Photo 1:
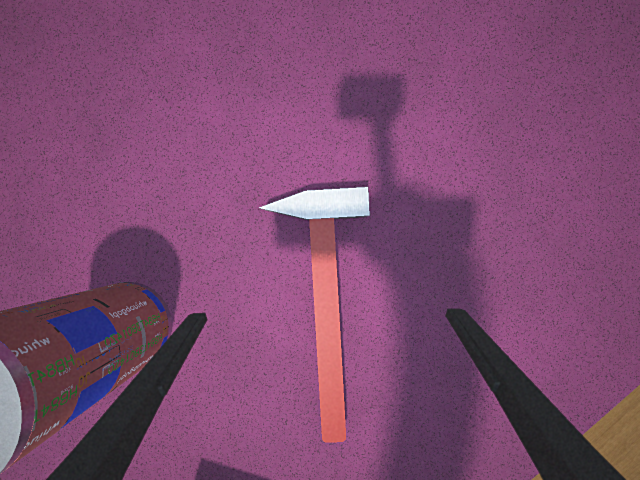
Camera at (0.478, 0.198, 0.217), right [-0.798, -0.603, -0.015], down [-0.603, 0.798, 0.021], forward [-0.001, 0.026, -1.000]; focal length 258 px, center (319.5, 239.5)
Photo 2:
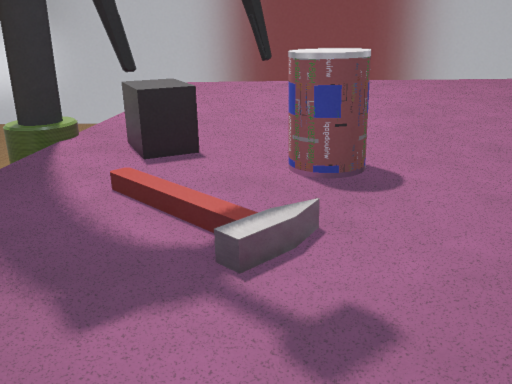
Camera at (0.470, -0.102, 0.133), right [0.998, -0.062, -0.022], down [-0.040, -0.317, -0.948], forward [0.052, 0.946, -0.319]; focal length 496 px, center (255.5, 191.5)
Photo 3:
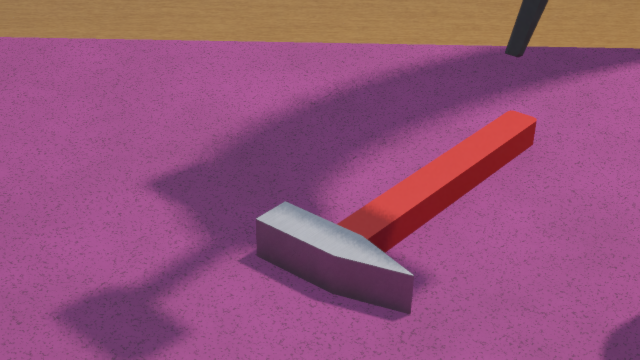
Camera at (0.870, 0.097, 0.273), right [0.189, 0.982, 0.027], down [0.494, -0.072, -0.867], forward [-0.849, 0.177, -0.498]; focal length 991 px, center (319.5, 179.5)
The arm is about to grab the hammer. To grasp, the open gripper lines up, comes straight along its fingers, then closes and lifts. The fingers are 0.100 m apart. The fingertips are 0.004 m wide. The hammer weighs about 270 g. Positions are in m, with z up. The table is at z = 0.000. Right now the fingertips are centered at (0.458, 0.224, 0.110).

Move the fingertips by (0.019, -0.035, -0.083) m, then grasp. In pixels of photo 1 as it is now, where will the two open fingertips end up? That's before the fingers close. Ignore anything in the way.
(265, 227) and (401, 224)

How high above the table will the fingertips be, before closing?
0.027 m

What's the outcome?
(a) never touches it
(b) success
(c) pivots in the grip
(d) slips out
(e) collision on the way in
a
